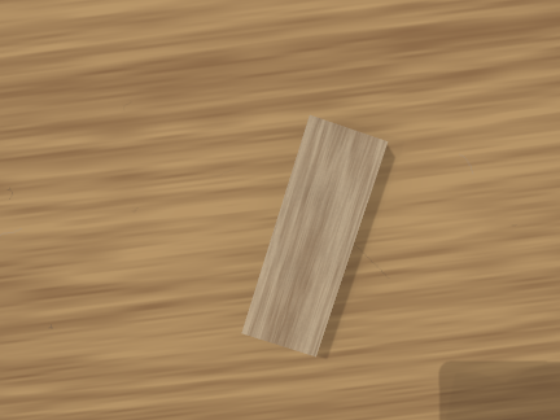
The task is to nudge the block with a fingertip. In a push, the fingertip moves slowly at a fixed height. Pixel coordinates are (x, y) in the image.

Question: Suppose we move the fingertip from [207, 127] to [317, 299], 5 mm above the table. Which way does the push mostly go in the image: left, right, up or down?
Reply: down

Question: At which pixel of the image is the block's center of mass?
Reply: [314, 237]

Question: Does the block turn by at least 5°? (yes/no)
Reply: yes
